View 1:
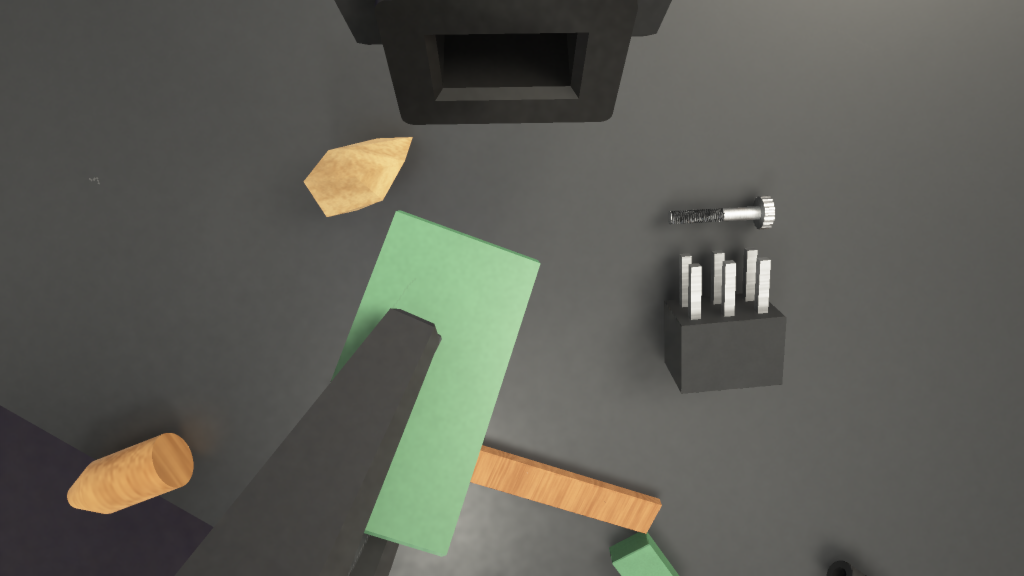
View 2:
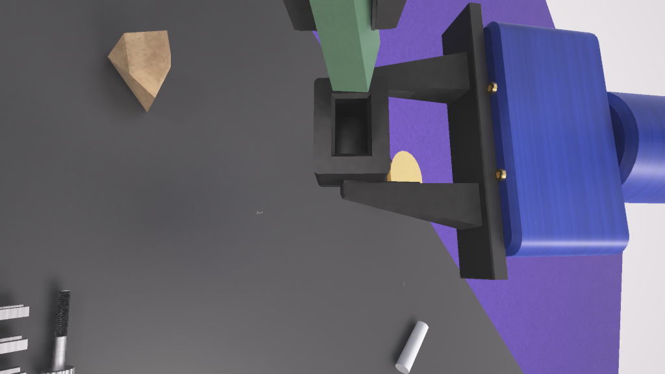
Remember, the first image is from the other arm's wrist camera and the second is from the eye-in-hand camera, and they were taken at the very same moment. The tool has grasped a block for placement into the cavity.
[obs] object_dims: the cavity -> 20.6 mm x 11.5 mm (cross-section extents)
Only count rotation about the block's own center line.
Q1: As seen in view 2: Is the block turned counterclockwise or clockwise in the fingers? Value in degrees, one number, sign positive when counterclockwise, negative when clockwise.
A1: -13
